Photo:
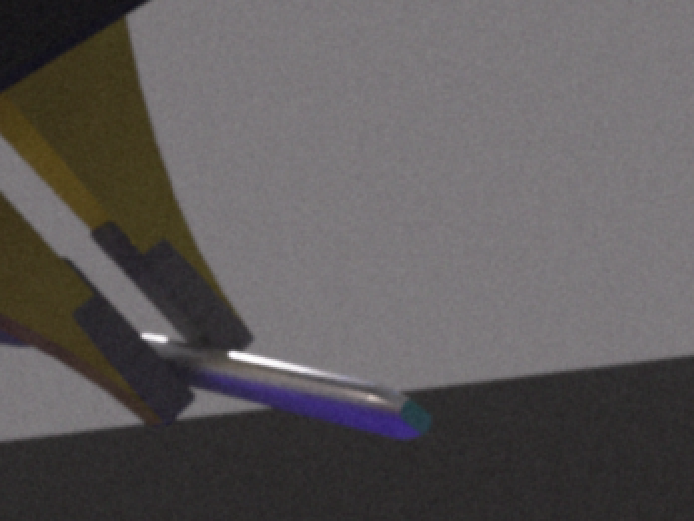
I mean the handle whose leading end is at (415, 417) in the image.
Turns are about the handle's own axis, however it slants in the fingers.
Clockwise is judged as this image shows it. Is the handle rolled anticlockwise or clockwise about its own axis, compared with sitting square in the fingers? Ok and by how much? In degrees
22° anticlockwise
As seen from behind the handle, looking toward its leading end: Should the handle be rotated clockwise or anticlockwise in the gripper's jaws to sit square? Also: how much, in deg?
22° anticlockwise
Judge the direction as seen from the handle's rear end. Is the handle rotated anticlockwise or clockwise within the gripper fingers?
clockwise
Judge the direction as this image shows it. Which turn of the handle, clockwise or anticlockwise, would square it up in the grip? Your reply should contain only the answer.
clockwise
